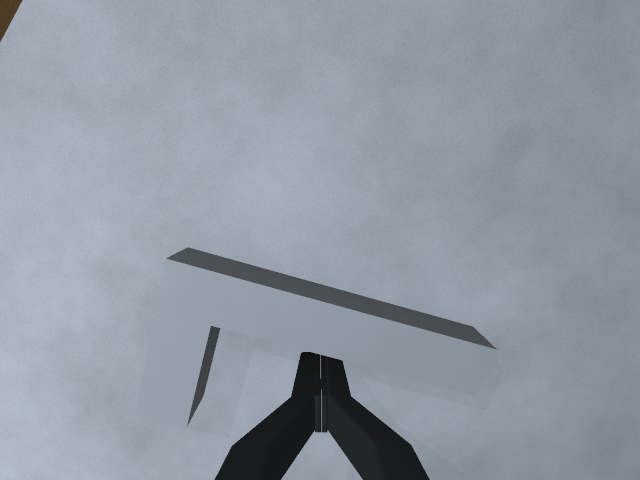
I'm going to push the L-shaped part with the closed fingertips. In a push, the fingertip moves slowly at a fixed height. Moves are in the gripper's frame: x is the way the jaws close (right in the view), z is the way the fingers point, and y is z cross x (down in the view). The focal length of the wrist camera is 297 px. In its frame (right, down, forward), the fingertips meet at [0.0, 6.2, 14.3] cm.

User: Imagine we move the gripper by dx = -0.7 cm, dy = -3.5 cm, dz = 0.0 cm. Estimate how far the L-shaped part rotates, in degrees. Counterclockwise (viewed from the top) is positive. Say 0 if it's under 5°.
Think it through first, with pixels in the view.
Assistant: The push goes from [320, 367] to [305, 300].
In the view, it goes mostly up.
The center of mass is at [288, 330].
The push's line passes right of the center of mass.
Pushing up, right of the center of mass, turns it counterclockwise.
Answer: 20

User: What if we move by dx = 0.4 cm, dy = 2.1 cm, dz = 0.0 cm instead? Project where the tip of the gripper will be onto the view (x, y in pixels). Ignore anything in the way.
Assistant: [328, 405]
